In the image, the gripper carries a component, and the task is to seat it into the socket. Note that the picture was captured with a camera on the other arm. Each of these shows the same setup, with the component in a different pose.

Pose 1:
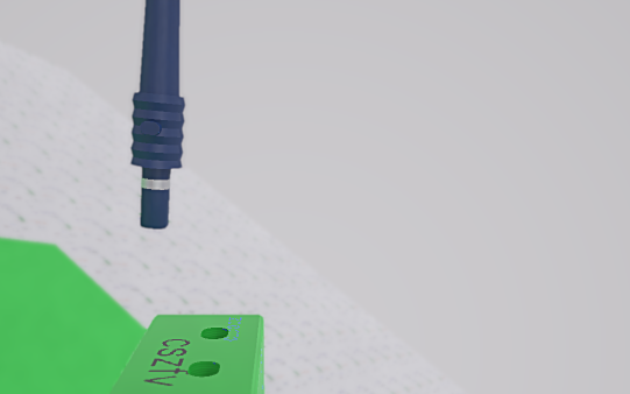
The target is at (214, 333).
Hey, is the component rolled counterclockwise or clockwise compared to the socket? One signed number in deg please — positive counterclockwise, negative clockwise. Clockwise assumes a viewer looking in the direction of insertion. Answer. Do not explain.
-1
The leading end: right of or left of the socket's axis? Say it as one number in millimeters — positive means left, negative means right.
+11.9
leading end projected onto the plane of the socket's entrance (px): (160, 334)

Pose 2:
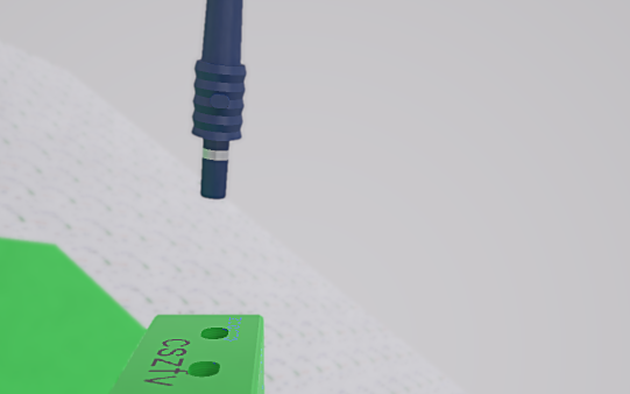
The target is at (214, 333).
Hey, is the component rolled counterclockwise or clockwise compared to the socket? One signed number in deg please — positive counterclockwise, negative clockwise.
+6
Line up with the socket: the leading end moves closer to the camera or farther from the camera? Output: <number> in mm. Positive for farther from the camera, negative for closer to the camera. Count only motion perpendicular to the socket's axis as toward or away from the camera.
-2.5
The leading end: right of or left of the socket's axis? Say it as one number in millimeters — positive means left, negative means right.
-0.5
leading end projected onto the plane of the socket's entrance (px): (217, 329)

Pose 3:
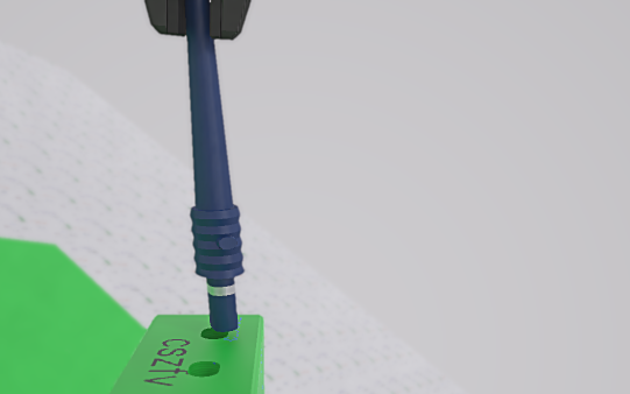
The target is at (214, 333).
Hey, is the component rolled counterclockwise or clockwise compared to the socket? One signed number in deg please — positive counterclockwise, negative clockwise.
+20
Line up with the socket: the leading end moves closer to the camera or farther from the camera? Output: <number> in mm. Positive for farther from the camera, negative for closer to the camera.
+0.2
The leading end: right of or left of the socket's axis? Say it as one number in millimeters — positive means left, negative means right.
-2.1
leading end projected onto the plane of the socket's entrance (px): (224, 333)

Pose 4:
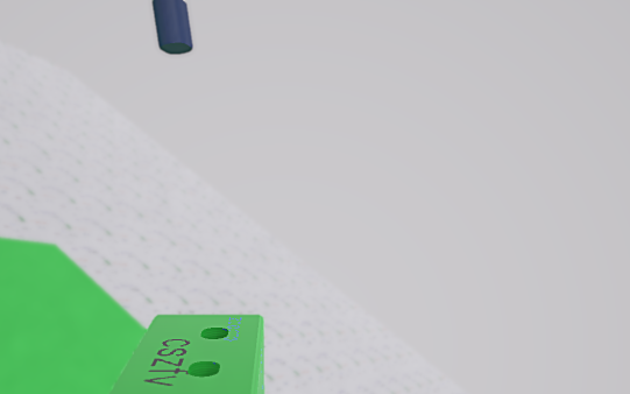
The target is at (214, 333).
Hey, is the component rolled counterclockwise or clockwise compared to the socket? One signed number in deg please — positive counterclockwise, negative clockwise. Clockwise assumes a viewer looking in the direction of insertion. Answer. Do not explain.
-14
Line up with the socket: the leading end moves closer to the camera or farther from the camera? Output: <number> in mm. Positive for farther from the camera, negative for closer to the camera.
+5.5
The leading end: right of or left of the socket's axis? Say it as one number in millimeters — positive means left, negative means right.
+5.6
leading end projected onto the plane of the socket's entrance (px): (189, 341)

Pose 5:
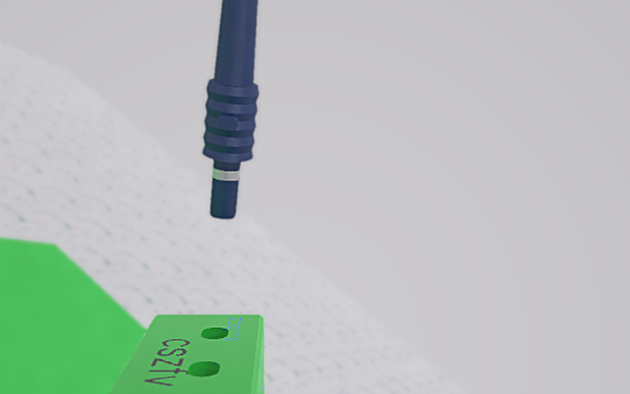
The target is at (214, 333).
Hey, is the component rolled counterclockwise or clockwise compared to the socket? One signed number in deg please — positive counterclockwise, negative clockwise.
0
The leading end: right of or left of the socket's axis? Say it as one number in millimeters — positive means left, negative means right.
-2.5
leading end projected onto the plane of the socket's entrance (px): (226, 333)

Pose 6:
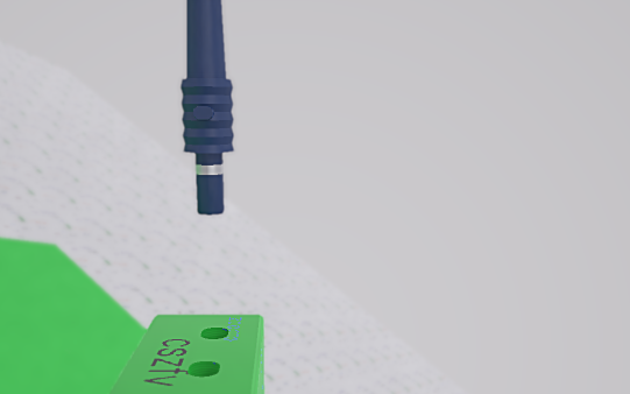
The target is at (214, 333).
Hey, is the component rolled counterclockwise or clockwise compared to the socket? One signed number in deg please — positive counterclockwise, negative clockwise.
0
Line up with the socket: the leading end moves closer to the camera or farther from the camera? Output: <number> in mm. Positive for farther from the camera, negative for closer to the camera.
0.0
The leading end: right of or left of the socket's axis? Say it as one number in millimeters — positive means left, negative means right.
0.0
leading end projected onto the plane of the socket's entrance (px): (214, 333)

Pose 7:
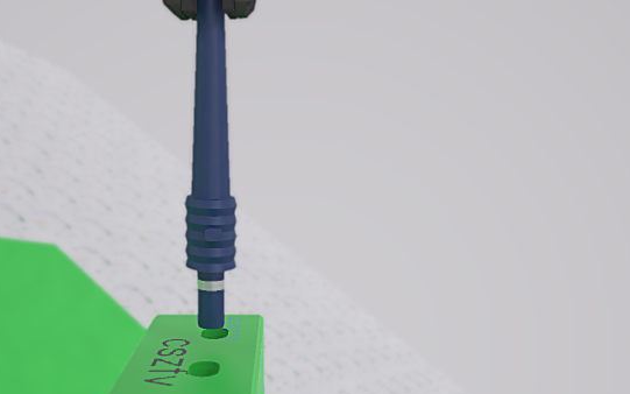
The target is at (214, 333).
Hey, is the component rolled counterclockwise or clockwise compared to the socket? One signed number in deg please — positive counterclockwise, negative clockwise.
+8
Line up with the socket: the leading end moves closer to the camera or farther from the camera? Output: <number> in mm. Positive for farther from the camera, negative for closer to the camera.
+7.9
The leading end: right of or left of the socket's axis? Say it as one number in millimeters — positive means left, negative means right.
+0.8
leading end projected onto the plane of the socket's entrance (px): (211, 344)

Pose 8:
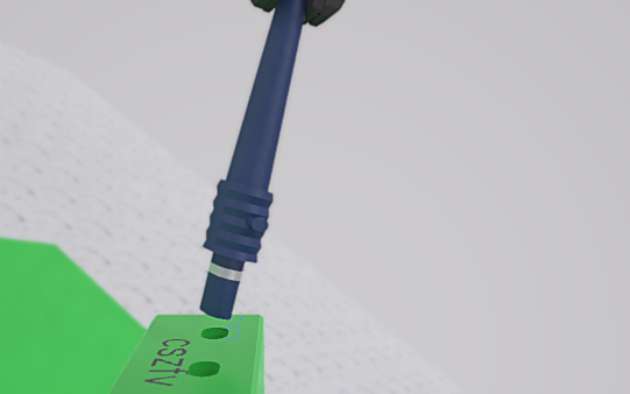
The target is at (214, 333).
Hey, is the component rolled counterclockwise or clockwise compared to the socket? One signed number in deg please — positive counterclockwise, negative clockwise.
+30
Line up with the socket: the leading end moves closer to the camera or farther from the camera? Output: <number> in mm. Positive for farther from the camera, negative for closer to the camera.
+11.9
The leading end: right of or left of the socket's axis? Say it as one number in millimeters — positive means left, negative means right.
-0.1
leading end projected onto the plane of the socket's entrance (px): (215, 350)
